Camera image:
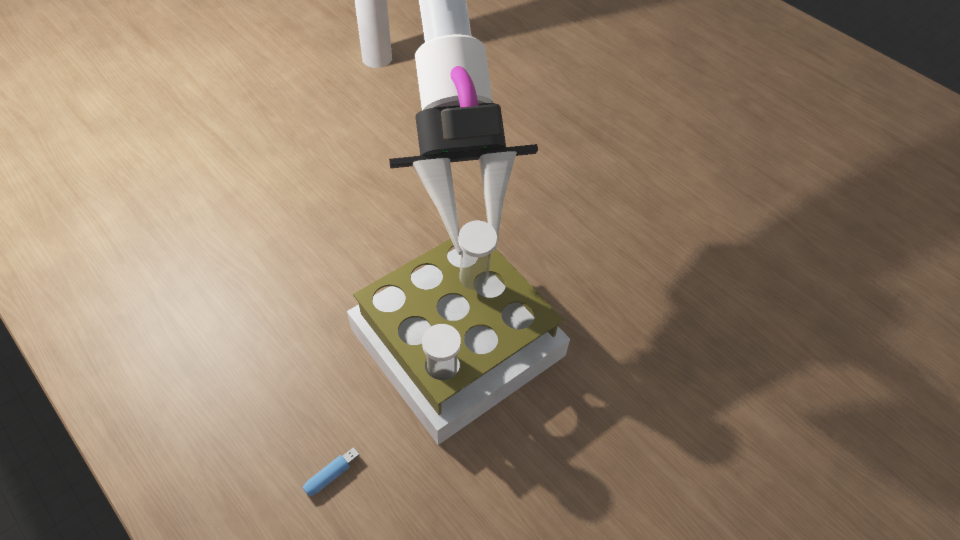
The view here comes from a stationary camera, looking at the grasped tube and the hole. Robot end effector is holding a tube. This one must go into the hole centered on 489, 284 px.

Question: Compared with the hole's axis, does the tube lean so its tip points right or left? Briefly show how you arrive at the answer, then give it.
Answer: Tip at [473, 277]
50 mm back along its center line: [476, 250]
If it were straight, that would be at [474, 243]
The difference has a component of 2.0 px right
At about 1.2 px/mm, that's 2.0 / 1.2 = 1.7 mm
Its tail end leans asin(1.7 / 50) = 2° that way, so its tip points left
So: Left
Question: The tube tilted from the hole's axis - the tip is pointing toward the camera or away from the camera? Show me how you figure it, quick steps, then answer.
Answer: If it were straight, the tube would be seen about 35° from end-on
It's seen about 27° from end-on
Its tail end leans 35 - 27 = 8° toward the camera, so its tip points away from the camera
So: Away
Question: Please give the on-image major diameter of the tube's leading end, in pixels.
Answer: 26 px
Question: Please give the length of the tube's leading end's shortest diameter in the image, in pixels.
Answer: 23 px
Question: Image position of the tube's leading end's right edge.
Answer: [486, 278]
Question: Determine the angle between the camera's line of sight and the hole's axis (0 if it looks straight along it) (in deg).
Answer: 34°
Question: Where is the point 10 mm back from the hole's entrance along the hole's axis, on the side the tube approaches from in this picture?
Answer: [490, 277]
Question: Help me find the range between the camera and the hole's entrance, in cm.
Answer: 62.7 cm
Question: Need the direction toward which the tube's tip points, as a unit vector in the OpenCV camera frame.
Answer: [-0.05, 0.47, 0.88]
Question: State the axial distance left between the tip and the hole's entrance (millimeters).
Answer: 12.4 mm
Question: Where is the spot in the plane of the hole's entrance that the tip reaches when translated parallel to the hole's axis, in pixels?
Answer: [473, 285]
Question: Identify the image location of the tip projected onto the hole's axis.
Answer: [490, 276]
